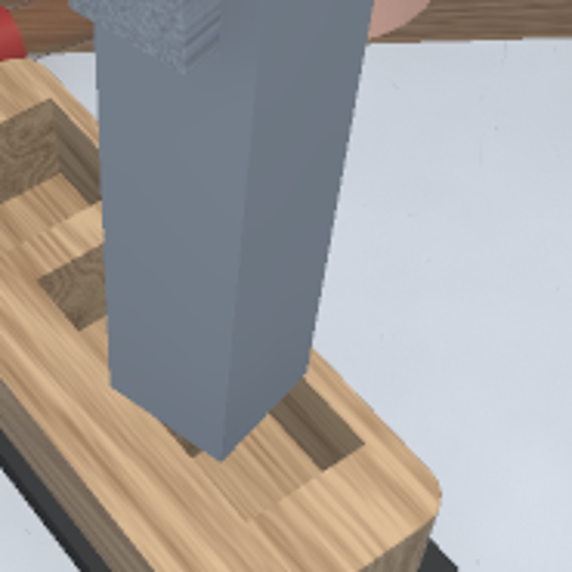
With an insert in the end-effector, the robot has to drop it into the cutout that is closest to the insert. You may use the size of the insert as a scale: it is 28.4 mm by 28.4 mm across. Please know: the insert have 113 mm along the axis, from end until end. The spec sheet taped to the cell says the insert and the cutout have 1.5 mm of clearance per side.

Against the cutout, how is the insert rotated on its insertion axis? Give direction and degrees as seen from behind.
Anticlockwise 15°
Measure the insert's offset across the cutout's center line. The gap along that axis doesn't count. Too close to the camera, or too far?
Too far.
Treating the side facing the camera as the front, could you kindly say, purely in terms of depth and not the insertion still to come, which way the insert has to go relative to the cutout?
Toward the front
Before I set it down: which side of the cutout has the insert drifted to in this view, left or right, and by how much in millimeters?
Left, 11 millimeters
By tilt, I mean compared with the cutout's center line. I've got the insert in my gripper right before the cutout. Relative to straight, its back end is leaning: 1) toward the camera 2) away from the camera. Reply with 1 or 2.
2
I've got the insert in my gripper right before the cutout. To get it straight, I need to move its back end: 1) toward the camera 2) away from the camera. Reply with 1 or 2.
1
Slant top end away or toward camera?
toward
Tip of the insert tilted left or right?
Left
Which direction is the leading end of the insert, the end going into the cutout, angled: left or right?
left
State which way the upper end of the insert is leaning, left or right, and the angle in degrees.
Right, 2 degrees
